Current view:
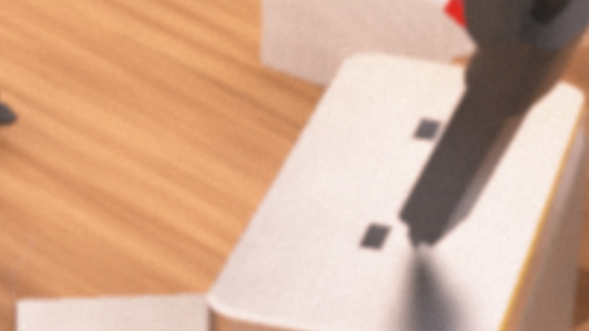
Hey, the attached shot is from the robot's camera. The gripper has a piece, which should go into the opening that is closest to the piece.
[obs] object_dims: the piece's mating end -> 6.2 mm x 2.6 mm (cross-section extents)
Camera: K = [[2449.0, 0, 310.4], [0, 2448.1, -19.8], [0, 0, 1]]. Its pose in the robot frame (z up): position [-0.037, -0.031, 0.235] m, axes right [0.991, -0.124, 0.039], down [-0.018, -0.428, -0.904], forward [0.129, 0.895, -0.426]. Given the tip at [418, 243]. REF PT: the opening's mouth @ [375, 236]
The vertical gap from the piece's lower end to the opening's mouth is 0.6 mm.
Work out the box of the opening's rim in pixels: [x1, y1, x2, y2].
[356, 221, 393, 251]

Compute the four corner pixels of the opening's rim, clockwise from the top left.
[369, 221], [393, 226], [381, 251], [356, 247]

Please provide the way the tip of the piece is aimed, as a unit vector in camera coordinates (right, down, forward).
[-0.28, 0.63, 0.72]

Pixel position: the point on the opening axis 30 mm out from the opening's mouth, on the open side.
[386, 41]

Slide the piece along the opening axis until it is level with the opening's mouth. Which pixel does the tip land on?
[417, 246]

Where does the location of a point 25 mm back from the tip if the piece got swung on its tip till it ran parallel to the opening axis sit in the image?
[429, 80]

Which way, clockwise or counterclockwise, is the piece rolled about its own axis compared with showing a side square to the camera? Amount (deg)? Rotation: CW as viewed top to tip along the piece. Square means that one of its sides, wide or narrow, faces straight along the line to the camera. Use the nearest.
Unclear from this view: probably between 28° clockwise and 1° counterclockwise. I'd look again from closer, or from another side.

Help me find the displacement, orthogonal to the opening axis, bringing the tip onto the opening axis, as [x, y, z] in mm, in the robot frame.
[-5.4, 2.9, 0.0]

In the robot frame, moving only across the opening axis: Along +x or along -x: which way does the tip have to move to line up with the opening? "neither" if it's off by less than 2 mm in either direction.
-x

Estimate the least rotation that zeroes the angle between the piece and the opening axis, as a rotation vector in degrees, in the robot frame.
[-25, -11, 0]

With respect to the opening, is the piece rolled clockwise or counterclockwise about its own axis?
clockwise

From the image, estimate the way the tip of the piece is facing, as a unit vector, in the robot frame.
[-0.19, 0.41, -0.89]

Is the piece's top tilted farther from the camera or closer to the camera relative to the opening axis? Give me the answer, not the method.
closer

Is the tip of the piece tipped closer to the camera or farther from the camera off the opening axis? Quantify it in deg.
23° farther

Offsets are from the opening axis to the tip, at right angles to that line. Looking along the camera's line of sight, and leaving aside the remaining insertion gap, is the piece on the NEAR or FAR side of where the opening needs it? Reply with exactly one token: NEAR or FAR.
NEAR

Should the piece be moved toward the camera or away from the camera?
away from the camera

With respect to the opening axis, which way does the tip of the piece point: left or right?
left

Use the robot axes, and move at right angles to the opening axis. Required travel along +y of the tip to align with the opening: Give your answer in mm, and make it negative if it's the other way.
+2.9
